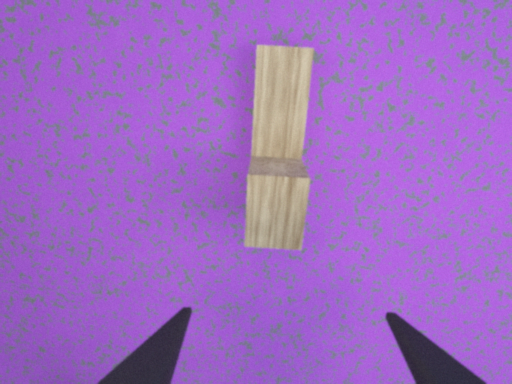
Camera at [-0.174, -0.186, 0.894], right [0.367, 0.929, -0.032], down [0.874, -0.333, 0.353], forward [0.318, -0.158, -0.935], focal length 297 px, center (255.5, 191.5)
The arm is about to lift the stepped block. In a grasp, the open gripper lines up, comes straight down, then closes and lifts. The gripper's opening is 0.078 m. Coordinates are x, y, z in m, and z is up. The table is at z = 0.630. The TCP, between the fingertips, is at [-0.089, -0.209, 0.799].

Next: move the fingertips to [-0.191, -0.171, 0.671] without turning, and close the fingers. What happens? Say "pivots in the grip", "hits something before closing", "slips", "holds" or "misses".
misses

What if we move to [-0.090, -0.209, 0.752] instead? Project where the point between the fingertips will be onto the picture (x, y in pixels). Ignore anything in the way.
[281, 248]

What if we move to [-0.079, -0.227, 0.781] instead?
[257, 309]

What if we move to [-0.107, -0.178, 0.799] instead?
[351, 251]

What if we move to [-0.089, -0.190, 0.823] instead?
[350, 350]

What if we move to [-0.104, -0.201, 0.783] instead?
[290, 255]

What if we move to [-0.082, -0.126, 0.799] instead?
[508, 265]

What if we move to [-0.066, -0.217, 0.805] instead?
[288, 369]

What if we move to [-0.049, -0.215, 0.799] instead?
[305, 382]
